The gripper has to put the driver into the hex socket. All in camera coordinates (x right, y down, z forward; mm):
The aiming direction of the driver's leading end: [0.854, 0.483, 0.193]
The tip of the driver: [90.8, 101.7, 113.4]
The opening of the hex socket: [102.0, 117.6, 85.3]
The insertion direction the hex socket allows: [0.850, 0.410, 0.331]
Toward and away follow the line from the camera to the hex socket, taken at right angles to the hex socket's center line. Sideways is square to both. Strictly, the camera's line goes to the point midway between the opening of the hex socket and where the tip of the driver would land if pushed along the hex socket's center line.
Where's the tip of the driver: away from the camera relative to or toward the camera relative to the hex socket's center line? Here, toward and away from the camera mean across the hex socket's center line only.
away
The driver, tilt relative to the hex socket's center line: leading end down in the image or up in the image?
down
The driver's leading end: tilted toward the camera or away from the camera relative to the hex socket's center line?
toward
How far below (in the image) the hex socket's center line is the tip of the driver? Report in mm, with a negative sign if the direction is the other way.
-30.5
